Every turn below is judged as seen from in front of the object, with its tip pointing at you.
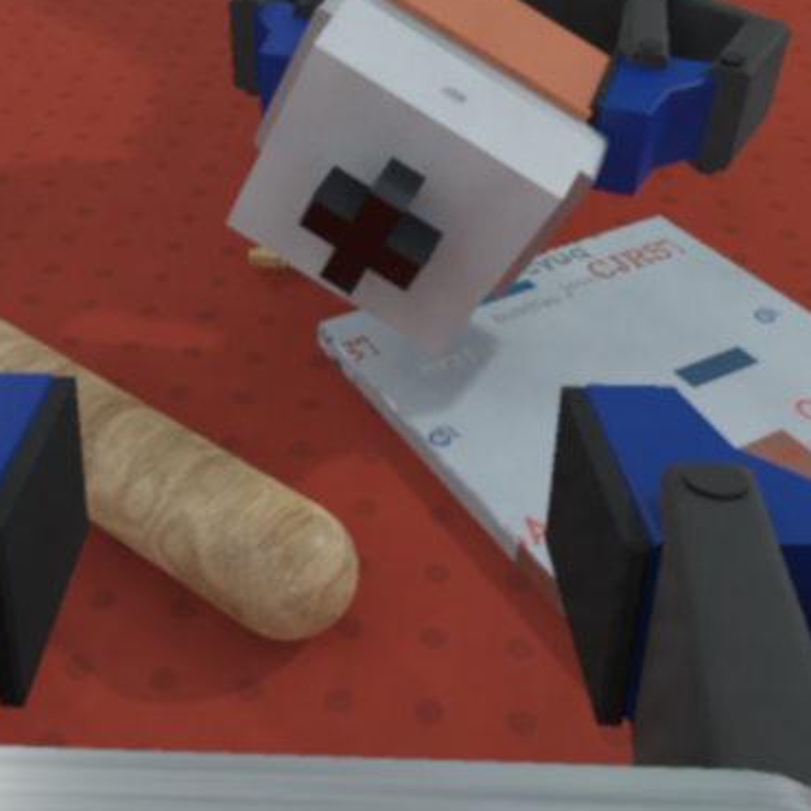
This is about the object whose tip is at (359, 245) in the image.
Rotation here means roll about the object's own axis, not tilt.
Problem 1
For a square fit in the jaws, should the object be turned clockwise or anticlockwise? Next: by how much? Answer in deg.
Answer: Anticlockwise, 25.2°
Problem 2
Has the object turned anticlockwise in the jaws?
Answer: No
